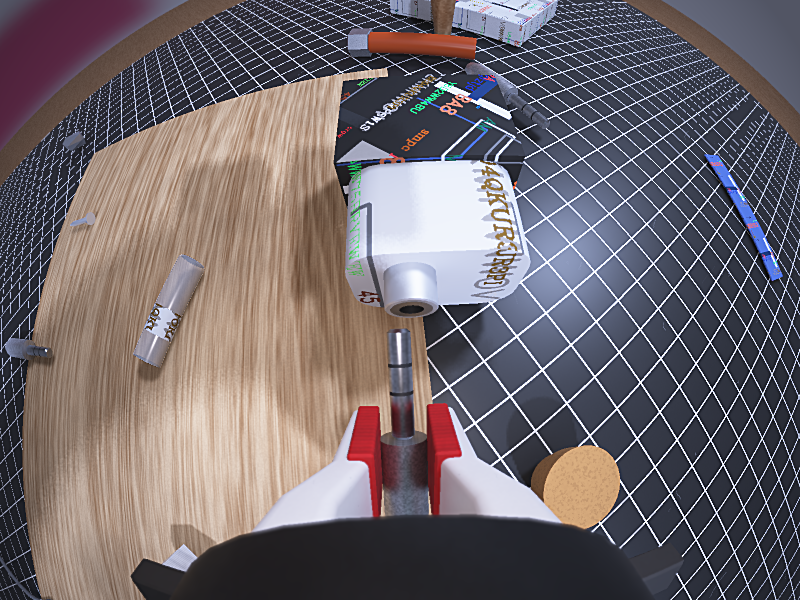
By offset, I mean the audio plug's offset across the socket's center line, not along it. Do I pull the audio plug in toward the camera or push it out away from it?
Push it out away from the camera, 6.2 mm.
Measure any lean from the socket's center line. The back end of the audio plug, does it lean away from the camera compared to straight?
Yes
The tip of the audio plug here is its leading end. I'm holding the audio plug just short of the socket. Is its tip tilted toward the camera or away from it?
Toward the camera.
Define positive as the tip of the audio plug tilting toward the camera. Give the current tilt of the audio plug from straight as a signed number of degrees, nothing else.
19
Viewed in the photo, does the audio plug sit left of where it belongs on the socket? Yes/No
Yes
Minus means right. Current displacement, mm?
3.9 mm
